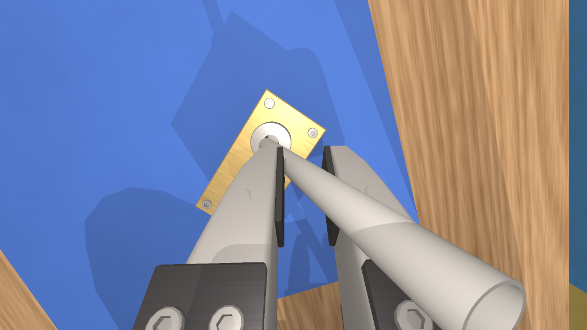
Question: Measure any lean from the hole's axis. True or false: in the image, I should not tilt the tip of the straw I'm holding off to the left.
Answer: True
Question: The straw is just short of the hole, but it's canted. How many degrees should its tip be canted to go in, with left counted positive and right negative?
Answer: -17°
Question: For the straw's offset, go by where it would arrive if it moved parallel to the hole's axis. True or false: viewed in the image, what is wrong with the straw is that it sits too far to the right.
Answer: False
